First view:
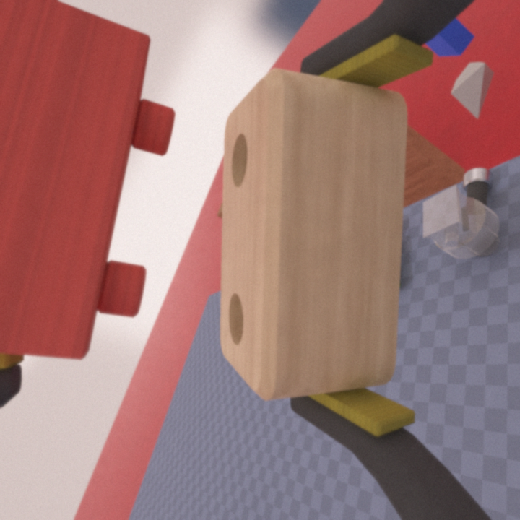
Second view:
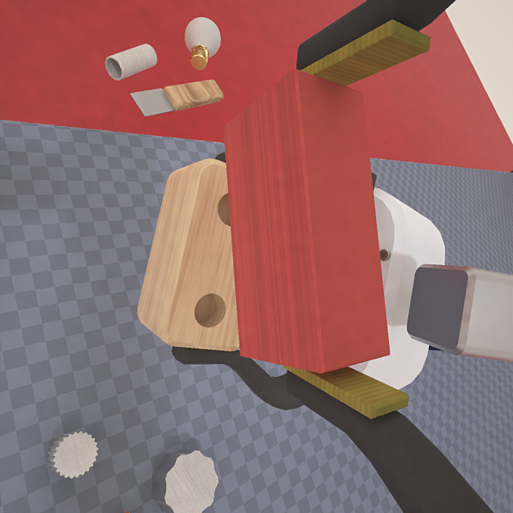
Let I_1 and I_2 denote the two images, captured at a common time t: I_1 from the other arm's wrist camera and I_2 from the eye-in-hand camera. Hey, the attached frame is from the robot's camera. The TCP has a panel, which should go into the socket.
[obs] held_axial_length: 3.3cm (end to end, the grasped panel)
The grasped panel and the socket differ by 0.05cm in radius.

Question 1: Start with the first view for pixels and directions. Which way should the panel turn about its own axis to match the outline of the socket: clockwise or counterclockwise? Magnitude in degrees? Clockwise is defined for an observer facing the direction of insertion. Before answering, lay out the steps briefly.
Across its leading end, its midline runs from (137, 317) to (174, 113)
Matched to the socket, that would run from (135, 314) to (178, 103)
So it's rolled about 13° counterclockwise
=> clockwise, 13°
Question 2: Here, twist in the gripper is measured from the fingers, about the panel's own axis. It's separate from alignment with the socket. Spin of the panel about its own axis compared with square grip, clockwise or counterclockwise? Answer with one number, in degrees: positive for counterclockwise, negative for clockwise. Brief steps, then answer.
Across its leading end, its midline runs from (137, 317) to (174, 113)
Square in the fingers, that would run from (137, 317) to (174, 113)
So it's rolled about 0°
=> 0
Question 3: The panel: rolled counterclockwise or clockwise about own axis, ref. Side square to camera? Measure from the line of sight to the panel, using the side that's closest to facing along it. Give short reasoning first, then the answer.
Across its leading end, its midline runs from (137, 317) to (174, 113)
Square to the camera, that would run from (135, 312) to (179, 100)
So it's rolled about 18° counterclockwise
=> counterclockwise
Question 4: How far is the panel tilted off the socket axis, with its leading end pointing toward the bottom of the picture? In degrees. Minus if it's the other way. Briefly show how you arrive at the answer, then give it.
Leading end at (157, 208)
20 mm back along its center line: (28, 179)
If it were straight, that would be at (26, 202)
The difference has a component of 23.1 px toward the top of the picture
At about 6.41 px/mm, that's 23.1 / 6.41 = 3.6 mm
Its back end leans asin(3.6 / 20) = 10° that way, so its leading end points toward the bottom of the picture
=> 10
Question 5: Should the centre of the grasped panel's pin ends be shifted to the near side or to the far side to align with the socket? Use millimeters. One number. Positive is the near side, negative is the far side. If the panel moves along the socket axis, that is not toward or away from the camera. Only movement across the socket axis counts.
1.2
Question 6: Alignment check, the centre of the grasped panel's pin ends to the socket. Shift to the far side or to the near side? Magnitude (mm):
near side, 1.2 mm
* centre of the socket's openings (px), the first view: (237, 240)
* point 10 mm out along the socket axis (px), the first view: (183, 239)
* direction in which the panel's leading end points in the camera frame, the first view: [0.92, 0.18, 0.35]
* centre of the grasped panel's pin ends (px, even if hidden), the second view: (248, 242)
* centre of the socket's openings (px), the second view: (221, 259)
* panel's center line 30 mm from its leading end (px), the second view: (335, 220)
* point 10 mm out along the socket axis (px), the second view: (238, 262)
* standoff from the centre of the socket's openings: 14.5 mm
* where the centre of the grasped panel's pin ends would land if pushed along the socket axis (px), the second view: (222, 240)
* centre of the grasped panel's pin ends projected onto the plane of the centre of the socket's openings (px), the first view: (236, 212)
